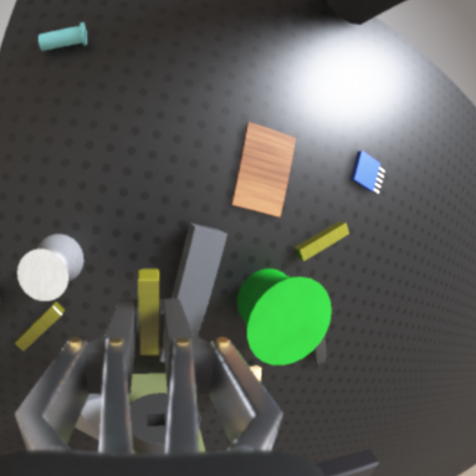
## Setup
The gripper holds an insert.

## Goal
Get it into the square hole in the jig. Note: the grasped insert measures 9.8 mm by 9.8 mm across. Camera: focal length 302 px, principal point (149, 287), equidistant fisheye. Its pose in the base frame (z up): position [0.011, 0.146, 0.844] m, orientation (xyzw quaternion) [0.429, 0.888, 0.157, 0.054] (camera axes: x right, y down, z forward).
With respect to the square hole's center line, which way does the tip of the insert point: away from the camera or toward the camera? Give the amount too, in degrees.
15° away
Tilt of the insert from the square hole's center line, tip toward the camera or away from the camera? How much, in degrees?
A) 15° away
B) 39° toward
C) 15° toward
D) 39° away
A
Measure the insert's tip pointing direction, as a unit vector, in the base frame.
[0.74, 0.62, -0.26]
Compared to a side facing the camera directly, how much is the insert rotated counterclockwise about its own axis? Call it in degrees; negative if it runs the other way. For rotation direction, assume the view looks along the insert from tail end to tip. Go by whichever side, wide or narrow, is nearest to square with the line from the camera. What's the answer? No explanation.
0
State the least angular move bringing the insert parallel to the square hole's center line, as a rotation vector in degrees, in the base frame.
[9, -12, -1]
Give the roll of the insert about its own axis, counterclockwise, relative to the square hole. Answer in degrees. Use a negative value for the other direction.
-2
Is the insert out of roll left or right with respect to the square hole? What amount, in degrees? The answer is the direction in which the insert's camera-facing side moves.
2° left
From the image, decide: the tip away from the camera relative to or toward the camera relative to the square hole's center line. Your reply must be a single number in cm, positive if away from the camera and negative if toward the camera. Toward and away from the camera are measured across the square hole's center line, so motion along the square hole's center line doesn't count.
+1.06
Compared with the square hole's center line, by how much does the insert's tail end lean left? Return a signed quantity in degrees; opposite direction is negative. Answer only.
0
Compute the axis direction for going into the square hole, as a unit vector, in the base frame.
[0.78, 0.63, 0.00]
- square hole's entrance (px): (156, 419)
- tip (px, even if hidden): (149, 349)
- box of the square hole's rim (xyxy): [146, 413, 165, 426]
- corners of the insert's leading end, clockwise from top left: (142, 344), (156, 343), (157, 354), (141, 354)
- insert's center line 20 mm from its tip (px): (149, 322)
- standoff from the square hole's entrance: 4.51 cm
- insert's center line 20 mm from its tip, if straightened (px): (149, 317)
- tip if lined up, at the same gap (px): (157, 359)
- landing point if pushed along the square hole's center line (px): (149, 408)
